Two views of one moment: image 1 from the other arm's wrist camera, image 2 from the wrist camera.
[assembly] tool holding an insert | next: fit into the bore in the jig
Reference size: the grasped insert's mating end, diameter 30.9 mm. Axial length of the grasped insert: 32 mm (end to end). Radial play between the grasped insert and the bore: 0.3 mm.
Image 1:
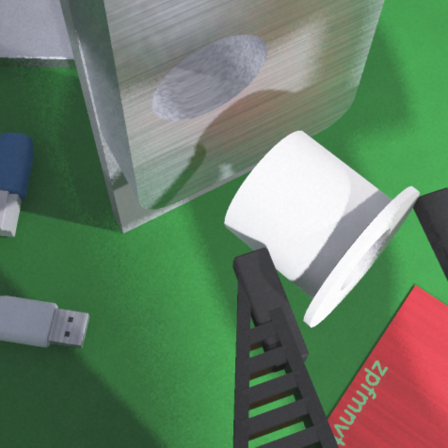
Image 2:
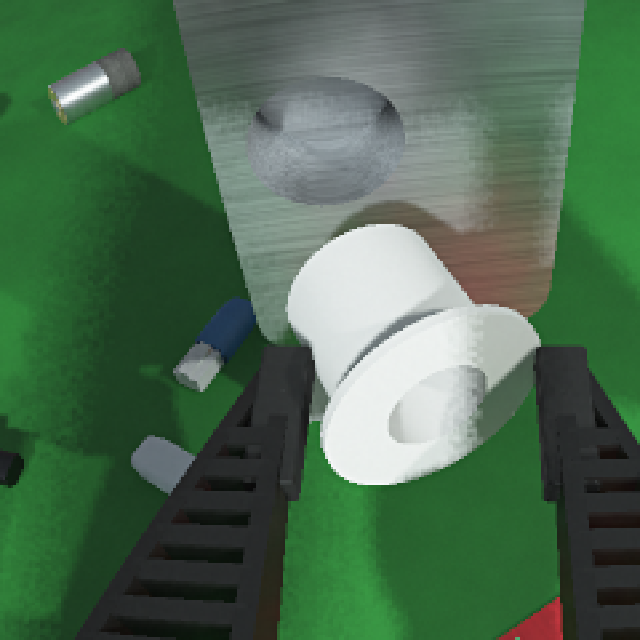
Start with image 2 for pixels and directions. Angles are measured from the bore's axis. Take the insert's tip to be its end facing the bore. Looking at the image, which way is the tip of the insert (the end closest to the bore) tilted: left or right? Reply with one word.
left
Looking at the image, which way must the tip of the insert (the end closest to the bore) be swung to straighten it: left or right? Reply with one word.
right
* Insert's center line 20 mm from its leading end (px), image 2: (407, 359)
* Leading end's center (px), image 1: (265, 180)
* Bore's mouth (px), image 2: (325, 145)
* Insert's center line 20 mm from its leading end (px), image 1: (327, 229)
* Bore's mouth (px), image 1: (210, 79)
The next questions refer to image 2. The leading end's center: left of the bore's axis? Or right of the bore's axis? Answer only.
Right
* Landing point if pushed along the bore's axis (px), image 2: (353, 215)
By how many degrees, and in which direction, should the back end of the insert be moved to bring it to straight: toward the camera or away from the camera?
1.8°, away from the camera
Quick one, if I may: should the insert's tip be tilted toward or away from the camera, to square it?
Toward
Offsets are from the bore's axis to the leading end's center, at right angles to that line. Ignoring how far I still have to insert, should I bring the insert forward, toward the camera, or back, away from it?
I should bring it forward.
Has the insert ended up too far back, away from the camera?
Yes
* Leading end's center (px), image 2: (361, 289)
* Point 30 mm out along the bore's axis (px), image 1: (273, 179)
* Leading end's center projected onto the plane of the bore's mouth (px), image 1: (223, 111)
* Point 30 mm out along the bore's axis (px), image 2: (333, 247)
